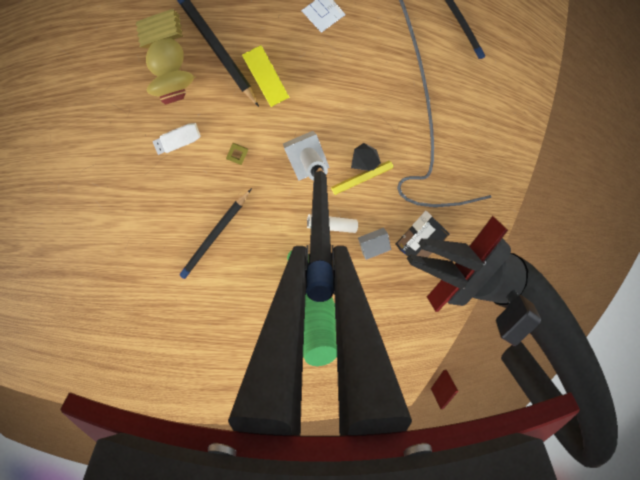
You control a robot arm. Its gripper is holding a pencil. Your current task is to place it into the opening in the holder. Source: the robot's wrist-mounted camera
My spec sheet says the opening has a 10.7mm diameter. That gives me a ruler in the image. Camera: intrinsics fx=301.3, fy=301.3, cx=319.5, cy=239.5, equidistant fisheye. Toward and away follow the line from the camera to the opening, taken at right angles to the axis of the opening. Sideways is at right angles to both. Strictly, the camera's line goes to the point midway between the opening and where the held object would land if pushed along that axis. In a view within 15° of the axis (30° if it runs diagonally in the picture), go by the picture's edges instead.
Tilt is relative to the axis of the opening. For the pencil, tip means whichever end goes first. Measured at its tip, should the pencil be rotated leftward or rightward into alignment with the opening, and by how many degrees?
Leftward, 9.2°

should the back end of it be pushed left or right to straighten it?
right

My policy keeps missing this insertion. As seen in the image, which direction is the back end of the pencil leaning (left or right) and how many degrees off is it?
Left, 9.2 degrees

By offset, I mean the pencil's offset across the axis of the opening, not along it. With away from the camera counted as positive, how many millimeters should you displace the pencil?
5.3 mm

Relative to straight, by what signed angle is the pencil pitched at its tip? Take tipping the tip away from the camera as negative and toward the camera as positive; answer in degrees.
-5.3°

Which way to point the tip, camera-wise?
Toward the camera.
